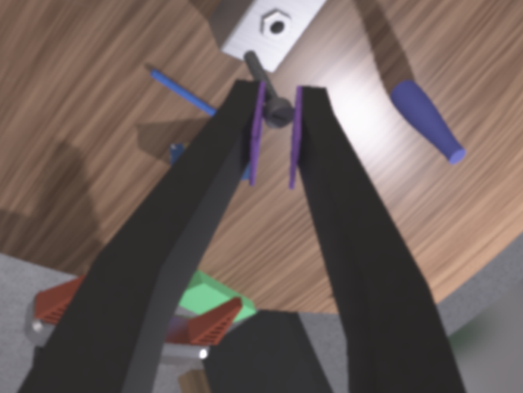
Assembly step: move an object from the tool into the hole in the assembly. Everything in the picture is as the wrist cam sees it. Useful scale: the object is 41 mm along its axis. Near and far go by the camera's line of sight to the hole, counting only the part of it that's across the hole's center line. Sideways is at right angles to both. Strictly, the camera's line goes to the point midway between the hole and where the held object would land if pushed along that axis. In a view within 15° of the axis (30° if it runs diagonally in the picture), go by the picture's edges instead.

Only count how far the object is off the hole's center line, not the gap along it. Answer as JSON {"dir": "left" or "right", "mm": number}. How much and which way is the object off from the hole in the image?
{"dir": "left", "mm": 16.3}
